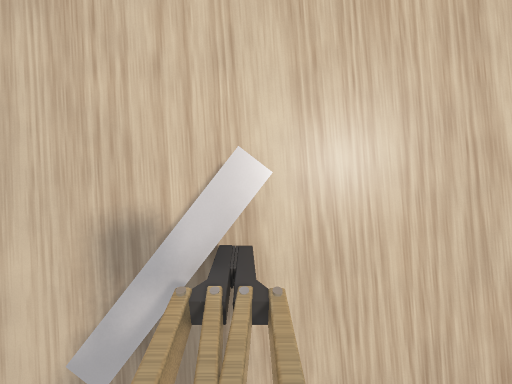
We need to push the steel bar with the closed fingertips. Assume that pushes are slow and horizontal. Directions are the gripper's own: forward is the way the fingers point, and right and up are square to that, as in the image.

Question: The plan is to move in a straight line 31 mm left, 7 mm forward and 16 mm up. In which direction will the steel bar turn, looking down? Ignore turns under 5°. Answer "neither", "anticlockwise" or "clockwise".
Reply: anticlockwise
